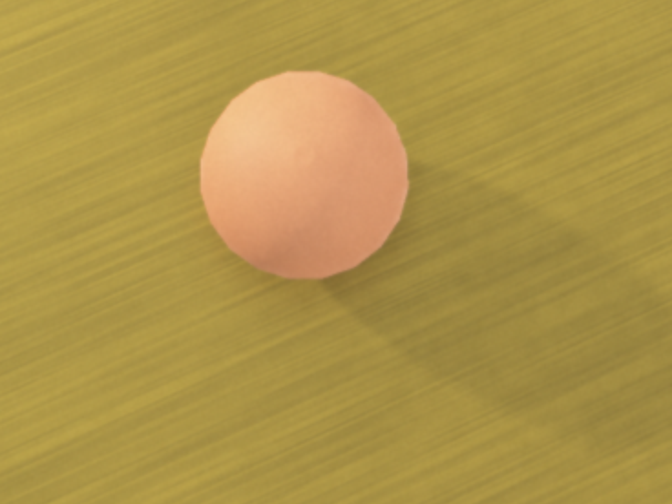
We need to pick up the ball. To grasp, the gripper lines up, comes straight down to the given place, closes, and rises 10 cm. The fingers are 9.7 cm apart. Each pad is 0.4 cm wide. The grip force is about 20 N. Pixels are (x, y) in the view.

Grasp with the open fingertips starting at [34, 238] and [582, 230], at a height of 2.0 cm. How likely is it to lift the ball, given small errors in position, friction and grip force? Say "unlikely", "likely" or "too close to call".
too close to call
